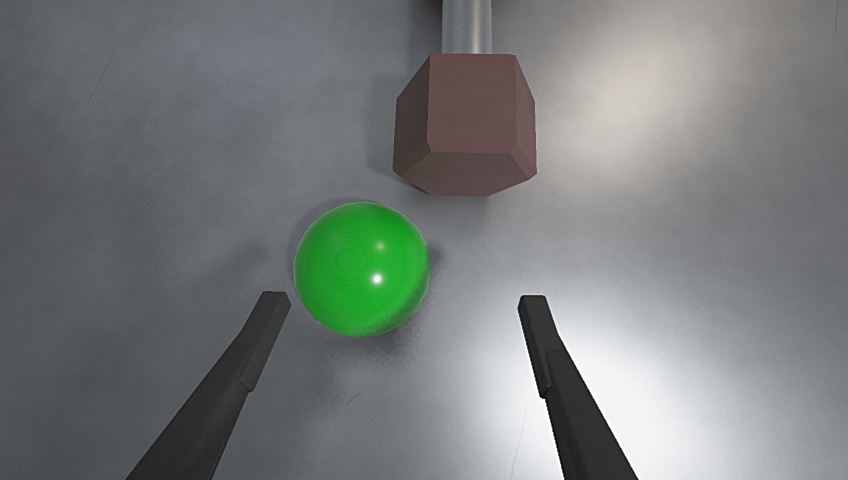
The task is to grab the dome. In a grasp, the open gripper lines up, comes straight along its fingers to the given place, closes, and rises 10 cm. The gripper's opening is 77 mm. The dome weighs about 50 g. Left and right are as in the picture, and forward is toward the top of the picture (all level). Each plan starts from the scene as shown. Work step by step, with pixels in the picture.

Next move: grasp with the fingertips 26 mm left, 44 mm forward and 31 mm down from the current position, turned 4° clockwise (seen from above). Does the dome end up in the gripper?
Open fingertips: (273, 196) and (438, 210)
Their height above the table: 23 mm
Way in: clear.
The fingers overlap it by 15 mm from their tips.
They meet a corner or a slope.
That's too steep for friction to hold.
Answer: No.

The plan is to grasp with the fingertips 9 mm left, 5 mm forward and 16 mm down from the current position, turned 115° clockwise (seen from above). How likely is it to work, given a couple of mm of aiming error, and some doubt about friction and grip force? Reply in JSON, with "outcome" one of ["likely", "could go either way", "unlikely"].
Open fingertips: (338, 381) and (427, 201)
Their height above the table: 38 mm
Way in: clear.
Between the pads: nothing. They close 7 mm to the side of it.
Answer: {"outcome": "unlikely"}
